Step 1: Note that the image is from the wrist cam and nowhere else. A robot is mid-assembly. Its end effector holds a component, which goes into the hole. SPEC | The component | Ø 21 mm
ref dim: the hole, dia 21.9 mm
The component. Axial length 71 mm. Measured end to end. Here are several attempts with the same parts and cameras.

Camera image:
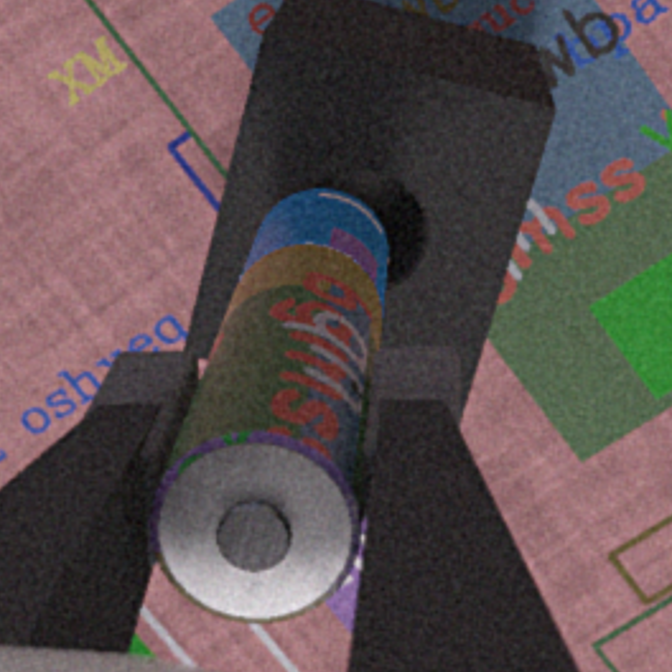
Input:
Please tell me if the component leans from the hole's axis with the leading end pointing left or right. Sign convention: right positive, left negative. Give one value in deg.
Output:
-0.1

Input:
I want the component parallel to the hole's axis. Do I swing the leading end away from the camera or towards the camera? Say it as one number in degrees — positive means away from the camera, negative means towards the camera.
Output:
-1.5

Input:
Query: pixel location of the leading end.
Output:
(321, 251)

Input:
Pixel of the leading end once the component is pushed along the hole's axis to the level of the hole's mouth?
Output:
(330, 216)

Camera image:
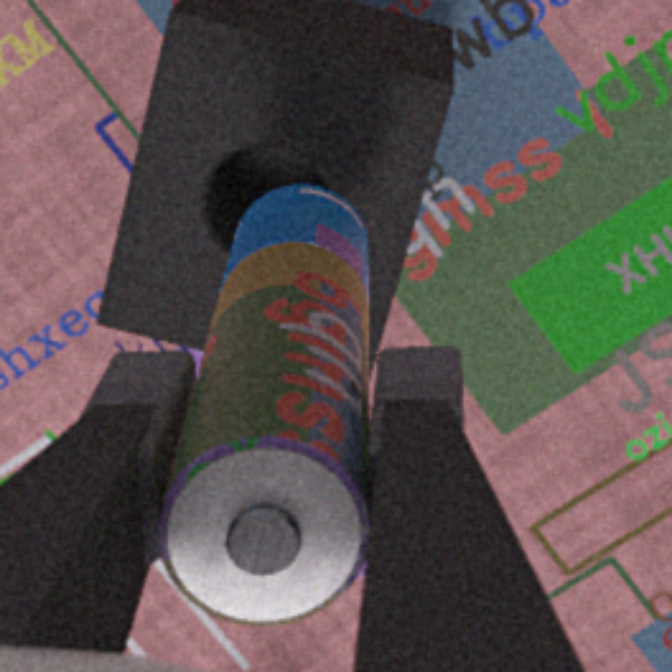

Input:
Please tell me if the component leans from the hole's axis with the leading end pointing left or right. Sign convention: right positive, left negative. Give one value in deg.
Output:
-3.4

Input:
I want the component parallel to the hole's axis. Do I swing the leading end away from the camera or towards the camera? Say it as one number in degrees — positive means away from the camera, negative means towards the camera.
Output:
-1.6

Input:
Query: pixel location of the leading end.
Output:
(301, 246)

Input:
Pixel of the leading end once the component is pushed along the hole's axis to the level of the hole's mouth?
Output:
(315, 197)

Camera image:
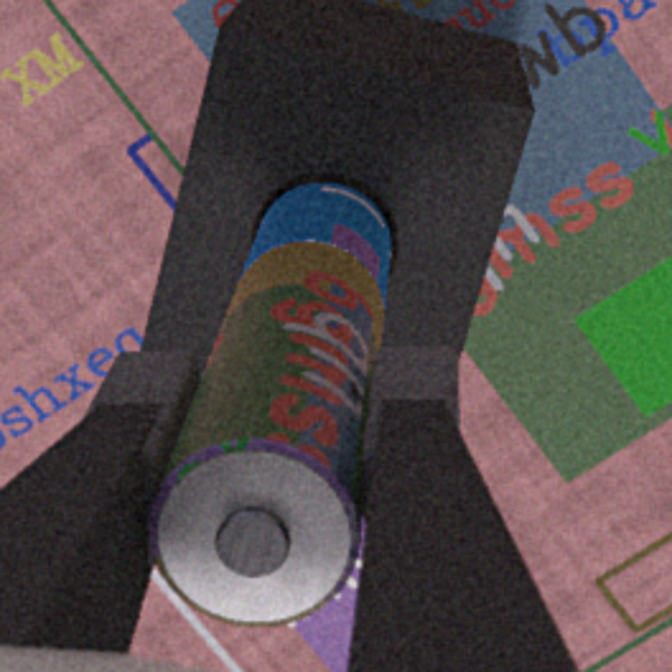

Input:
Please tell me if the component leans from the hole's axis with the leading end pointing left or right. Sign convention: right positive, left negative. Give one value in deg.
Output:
0.0

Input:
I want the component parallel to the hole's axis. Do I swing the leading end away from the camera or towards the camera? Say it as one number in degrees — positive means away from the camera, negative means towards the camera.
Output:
0.0

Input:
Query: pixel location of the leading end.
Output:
(324, 244)

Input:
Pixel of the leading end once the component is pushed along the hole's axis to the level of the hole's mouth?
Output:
(325, 241)

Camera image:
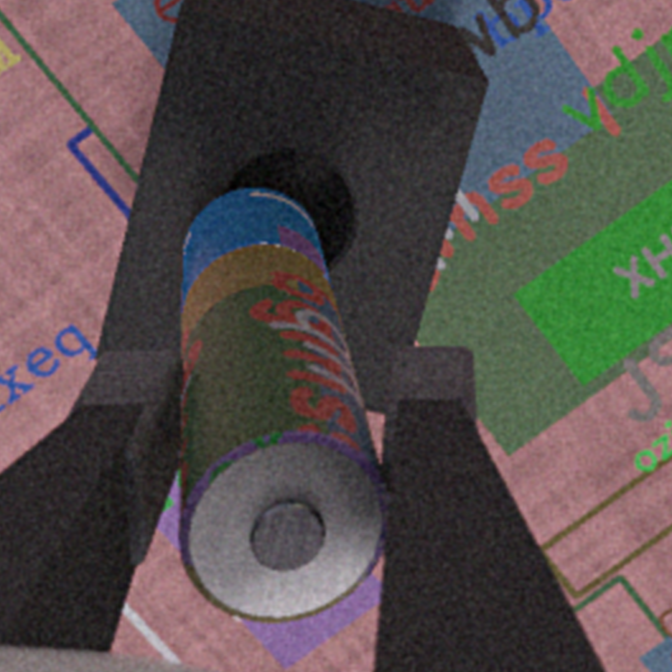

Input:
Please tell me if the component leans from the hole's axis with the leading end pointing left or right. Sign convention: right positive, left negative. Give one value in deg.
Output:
-5.5

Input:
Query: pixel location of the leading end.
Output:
(251, 251)

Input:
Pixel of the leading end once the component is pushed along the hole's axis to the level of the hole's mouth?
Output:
(253, 238)

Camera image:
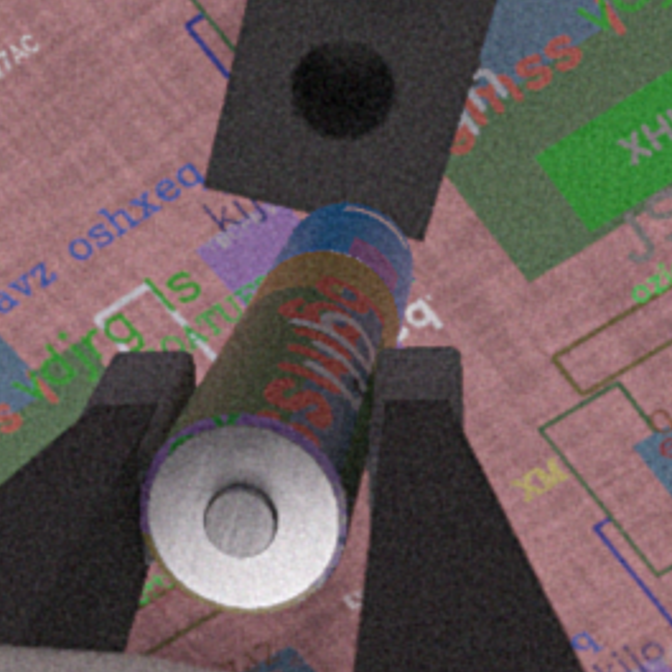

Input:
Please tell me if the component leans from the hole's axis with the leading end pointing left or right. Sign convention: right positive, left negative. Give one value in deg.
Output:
5.8

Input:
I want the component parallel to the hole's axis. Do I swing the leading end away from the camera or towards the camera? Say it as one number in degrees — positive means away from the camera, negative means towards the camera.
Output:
-9.2

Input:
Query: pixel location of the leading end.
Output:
(348, 266)

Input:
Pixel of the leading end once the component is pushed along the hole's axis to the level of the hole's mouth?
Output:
(372, 102)

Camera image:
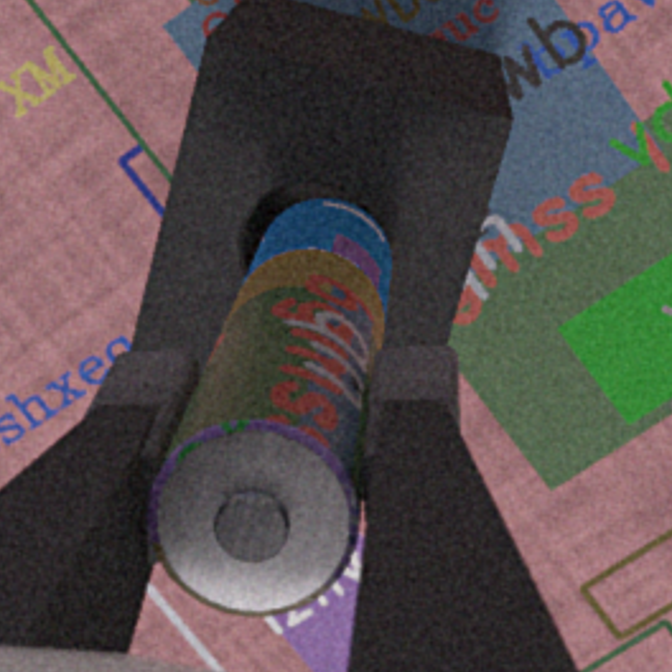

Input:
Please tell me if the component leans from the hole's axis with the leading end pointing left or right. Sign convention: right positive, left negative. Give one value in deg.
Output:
0.8

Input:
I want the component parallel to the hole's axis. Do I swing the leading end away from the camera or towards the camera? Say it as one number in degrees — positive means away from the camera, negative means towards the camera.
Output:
-2.6

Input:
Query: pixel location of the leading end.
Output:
(325, 261)

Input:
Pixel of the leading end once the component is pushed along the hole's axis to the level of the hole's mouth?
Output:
(328, 248)

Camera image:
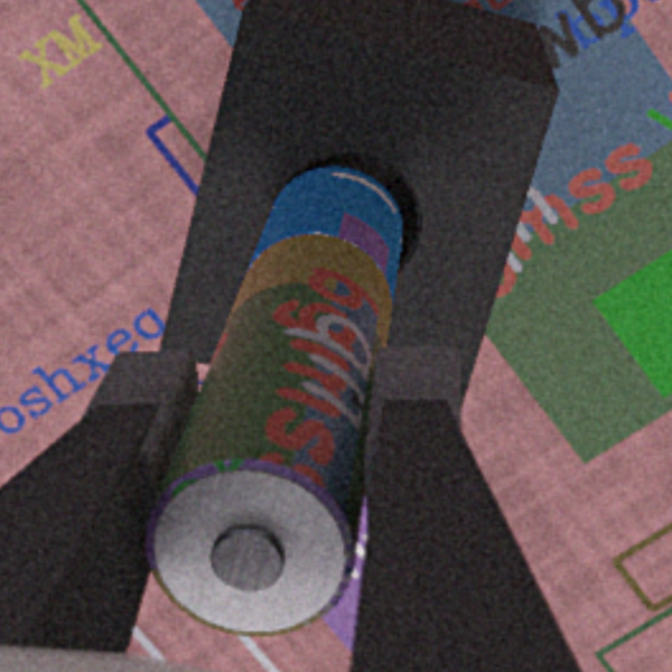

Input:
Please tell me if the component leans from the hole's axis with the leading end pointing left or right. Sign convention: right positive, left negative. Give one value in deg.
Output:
1.3

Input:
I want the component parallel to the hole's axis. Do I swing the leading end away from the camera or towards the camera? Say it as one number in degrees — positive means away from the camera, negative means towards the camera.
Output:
3.6

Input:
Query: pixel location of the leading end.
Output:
(336, 227)

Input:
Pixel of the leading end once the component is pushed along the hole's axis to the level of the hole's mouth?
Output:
(337, 222)

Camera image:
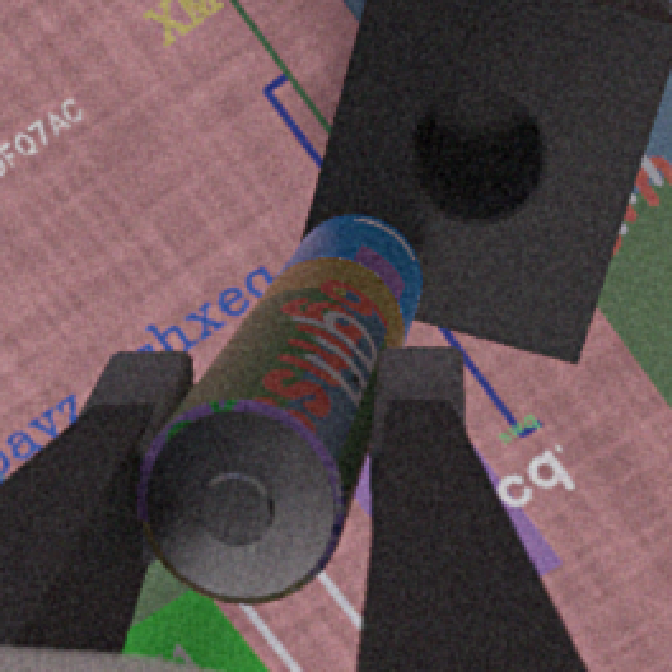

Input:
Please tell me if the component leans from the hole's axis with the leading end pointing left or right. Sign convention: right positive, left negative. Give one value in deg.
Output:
4.3

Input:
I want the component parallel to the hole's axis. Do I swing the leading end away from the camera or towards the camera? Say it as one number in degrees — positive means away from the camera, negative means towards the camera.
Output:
-4.5

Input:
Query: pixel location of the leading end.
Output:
(356, 279)

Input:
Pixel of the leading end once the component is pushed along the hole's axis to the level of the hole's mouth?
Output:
(362, 256)
